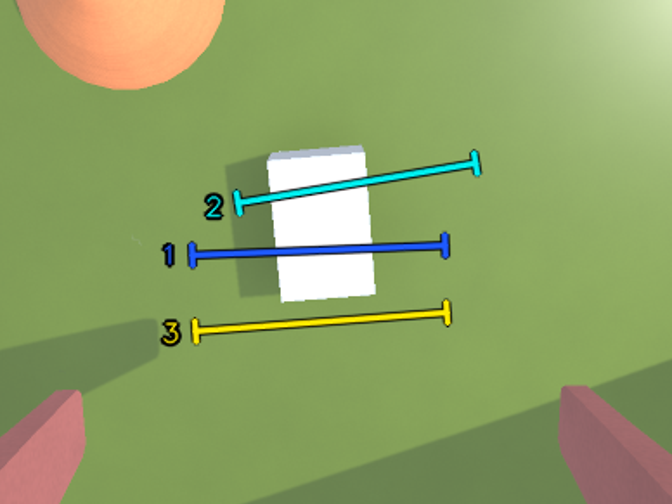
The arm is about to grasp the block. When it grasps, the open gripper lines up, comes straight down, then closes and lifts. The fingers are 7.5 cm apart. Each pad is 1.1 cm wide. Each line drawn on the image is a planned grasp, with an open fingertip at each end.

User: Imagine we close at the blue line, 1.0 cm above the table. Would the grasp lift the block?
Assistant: Yes.
